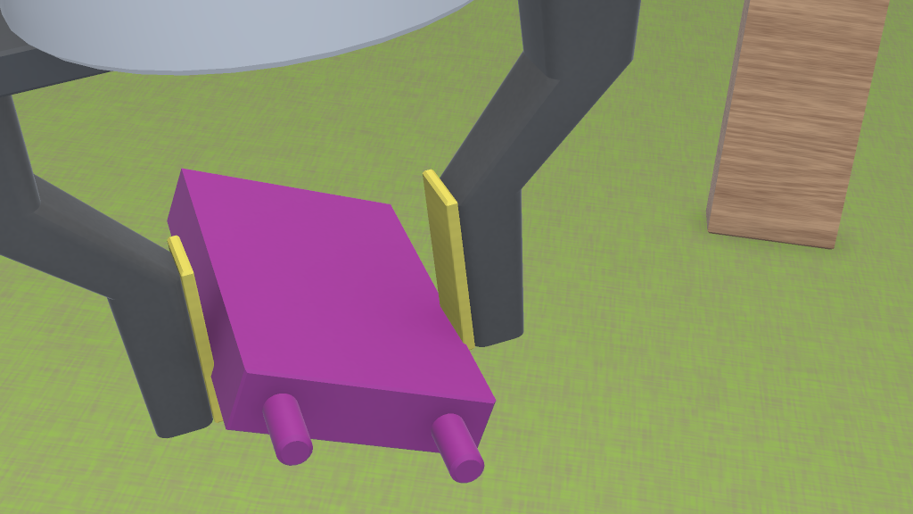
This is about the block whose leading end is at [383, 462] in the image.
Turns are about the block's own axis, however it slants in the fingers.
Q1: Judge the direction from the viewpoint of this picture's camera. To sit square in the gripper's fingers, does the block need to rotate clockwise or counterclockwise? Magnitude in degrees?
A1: Counterclockwise, 25°

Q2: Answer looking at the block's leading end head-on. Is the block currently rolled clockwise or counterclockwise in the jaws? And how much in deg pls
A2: Clockwise, 25°

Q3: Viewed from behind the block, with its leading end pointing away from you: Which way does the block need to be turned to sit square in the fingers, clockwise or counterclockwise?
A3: Clockwise

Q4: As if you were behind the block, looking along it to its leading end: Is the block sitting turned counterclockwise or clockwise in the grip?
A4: Counterclockwise
